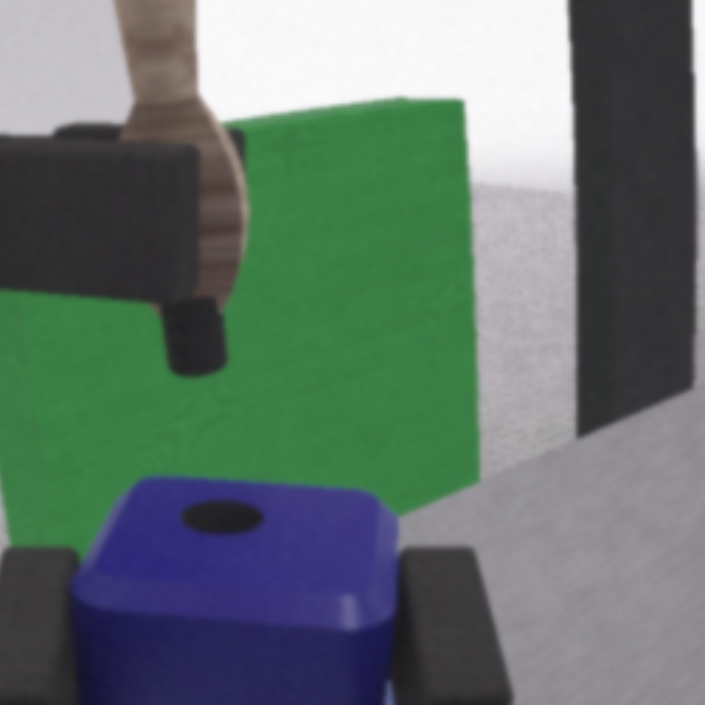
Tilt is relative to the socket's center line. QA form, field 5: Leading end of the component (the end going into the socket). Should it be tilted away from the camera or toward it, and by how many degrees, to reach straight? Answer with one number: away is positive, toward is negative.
-7°

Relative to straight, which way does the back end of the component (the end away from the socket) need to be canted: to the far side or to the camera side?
Far side

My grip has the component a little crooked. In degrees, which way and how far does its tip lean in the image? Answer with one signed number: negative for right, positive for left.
-6°

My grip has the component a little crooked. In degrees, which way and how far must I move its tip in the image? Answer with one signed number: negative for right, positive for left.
6°

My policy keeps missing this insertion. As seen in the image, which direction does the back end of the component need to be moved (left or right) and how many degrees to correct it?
Right, 6 degrees

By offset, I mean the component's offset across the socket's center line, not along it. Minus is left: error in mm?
-3 mm

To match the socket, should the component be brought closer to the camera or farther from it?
Closer

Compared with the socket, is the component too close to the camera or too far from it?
Too far

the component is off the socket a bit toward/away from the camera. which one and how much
away, 30 mm
